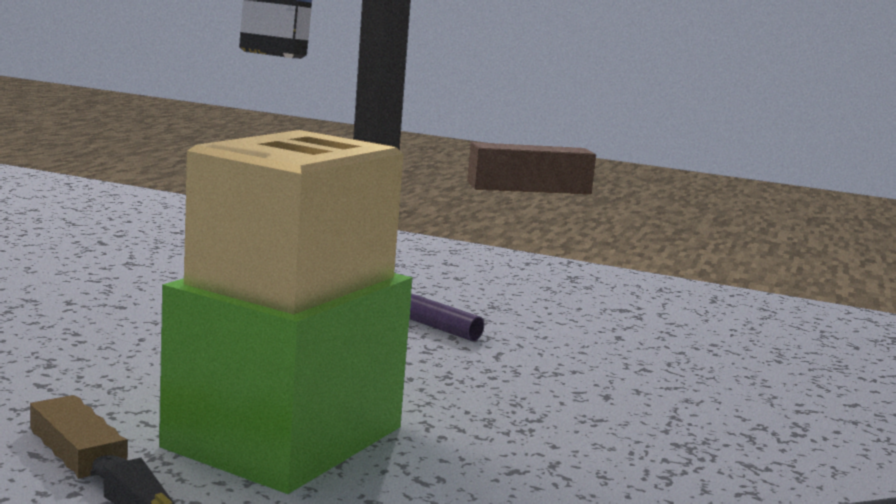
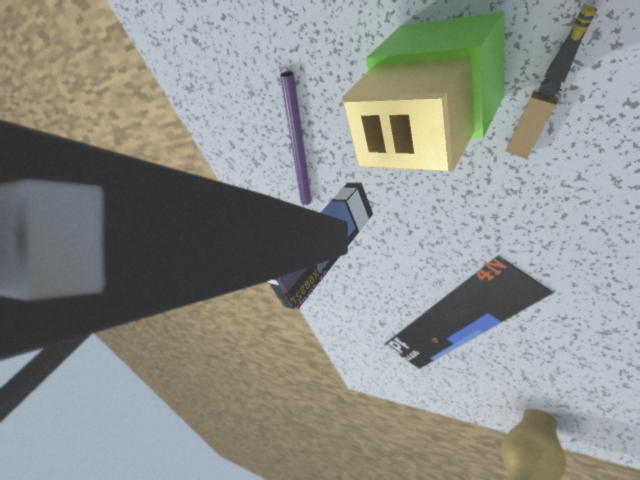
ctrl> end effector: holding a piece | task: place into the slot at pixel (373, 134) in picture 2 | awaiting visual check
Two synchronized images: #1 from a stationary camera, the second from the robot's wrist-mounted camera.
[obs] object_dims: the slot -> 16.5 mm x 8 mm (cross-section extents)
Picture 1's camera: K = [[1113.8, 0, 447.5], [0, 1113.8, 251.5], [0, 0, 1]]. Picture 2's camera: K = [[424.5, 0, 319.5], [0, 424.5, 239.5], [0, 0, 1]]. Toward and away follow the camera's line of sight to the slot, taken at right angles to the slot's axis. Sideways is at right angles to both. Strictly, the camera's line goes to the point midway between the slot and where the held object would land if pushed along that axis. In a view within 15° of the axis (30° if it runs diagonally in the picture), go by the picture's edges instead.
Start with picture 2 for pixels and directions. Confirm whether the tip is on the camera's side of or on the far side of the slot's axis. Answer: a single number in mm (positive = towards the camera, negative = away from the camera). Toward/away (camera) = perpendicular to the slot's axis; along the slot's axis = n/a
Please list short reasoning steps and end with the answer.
Picture 2: tip at [361, 196], slot at [373, 134]
Picture 1: tip at [272, 55], slot at [325, 142]
Let g be the gap along the axis, d the offset away from picture 2's camera, and s the offset to the right in picture 2
s ≈ 11.3 mm
In picture 2 it looks 21.1 mm out along the axis: 0.62 g + 0.78 d - 0.04 s = 21.1
In picture 1 it looks 20.3 mm out along the axis: 0.99 g + 0.16 d - 0.04 s = 20.3
Solving: g = 18.9 mm, d = 12.6 mm
So: -12.6

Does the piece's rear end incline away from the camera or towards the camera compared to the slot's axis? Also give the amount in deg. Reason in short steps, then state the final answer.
If it were straight, the piece would be seen about 46° from end-on
It's seen about 49° from end-on
Its rear end leans 49 - 46 = 3° away from the camera, so its tip points towards the camera
So: away, 3 deg

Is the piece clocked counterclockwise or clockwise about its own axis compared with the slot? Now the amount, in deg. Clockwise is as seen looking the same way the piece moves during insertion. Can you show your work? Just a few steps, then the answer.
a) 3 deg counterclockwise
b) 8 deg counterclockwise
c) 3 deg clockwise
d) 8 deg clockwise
Across its tip, its midline runs from [356, 183] to [367, 210]
Matched to the slot, that would run from [358, 183] to [365, 210]
So it's rolled about 8° counterclockwise
So: b

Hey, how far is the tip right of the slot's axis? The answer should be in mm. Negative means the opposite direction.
11.3

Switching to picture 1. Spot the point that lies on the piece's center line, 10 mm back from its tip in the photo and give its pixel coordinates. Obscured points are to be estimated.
[276, 13]

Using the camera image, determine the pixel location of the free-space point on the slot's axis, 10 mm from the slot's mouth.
[327, 101]

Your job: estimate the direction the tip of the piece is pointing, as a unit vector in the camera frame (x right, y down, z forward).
[-0.12, 0.98, 0.18]

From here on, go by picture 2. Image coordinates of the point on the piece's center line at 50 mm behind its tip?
[287, 284]

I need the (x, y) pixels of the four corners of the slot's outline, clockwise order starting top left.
[360, 115], [379, 115], [386, 153], [368, 152]

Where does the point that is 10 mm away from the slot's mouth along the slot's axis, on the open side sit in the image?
[363, 147]

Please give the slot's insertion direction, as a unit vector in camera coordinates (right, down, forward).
[0.48, -0.65, 0.59]

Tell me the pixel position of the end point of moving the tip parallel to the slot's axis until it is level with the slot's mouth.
[380, 170]

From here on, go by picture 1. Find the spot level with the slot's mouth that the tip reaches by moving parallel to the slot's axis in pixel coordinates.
[269, 132]
